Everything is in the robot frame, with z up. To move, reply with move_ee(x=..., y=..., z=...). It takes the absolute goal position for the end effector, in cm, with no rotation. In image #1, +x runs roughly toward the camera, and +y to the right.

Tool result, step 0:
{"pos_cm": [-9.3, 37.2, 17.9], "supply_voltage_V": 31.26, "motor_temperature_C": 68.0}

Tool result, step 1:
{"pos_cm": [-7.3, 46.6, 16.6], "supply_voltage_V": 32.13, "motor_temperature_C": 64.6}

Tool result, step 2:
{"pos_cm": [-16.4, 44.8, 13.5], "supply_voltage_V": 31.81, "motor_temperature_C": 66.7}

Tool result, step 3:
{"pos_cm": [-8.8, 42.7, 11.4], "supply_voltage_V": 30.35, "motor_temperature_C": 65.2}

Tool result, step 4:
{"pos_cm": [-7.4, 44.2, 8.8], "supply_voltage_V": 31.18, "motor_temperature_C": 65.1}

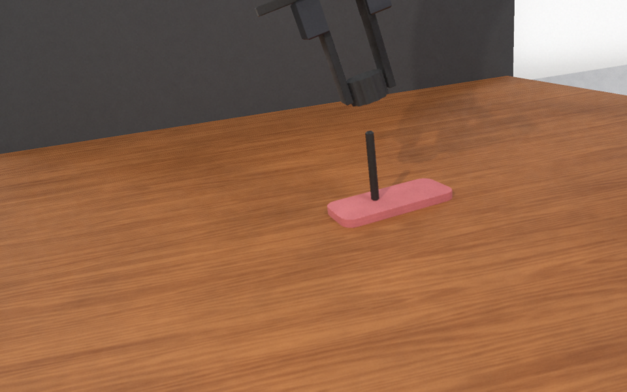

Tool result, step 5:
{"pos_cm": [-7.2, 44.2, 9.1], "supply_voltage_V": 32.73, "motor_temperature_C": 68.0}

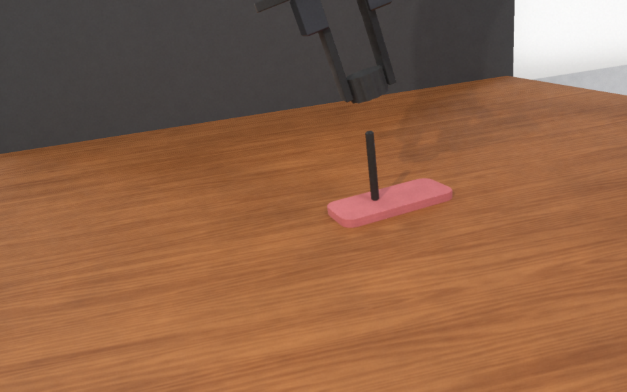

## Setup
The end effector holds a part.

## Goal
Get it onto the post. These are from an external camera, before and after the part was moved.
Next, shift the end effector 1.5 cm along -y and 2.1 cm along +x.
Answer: move_ee(x=-5.1, y=42.7, z=9.1)
